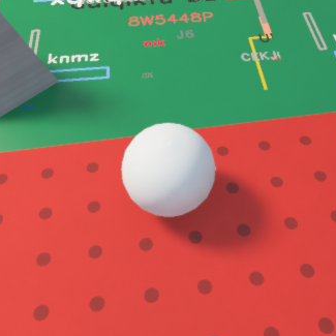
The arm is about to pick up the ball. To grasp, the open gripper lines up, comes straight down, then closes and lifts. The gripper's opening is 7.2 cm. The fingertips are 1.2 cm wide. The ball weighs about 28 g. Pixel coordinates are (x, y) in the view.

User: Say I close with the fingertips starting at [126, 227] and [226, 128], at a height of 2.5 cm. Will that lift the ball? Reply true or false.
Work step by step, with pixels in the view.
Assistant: Way in: clear.
The fingers overlap it by 2.0 cm from their tips.
Width at the pads: 4.3 cm
Once gripped, the pads press on it about 10° from head-on.
Weight: about 28 g
Center of mass: [168, 169], 0.7 cm horizontally from the middle of where it's gripped
The pads can hold that.
Answer: true
